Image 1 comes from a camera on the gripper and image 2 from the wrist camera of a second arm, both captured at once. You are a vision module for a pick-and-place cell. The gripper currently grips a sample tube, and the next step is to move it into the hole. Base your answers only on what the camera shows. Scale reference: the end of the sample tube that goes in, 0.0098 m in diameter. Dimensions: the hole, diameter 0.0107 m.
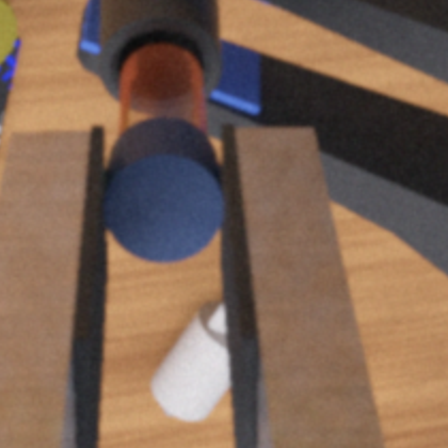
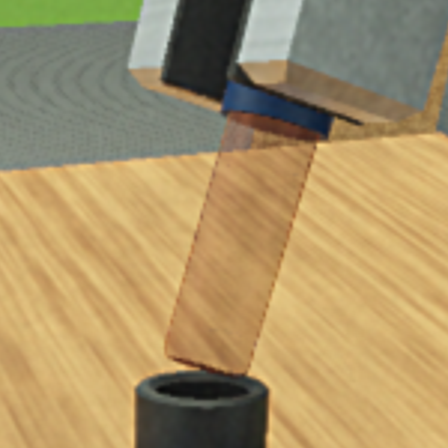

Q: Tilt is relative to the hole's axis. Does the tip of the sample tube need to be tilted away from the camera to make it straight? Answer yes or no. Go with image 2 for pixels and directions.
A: yes
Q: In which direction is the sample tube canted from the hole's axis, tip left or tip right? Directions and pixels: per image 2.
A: left
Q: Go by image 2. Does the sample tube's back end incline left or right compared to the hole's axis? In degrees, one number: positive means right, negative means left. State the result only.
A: 14.6
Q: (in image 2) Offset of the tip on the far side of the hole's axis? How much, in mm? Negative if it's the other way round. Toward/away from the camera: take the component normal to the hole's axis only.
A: -0.1
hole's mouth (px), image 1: (160, 69)
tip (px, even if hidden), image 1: (161, 80)
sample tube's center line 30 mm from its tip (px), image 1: (163, 182)
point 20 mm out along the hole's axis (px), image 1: (161, 178)
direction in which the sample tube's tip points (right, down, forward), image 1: [-0.05, -0.39, 0.92]
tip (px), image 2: (203, 367)
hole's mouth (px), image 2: (202, 385)
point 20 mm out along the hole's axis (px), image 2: (207, 200)
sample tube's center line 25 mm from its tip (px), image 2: (269, 139)
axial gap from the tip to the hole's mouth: 2.1 mm
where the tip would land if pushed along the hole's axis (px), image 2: (202, 385)
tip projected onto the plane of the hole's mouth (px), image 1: (161, 69)
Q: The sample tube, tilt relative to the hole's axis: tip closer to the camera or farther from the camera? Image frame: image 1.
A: farther
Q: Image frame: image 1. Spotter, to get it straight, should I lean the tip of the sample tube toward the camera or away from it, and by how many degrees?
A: Toward the camera, 17.2°
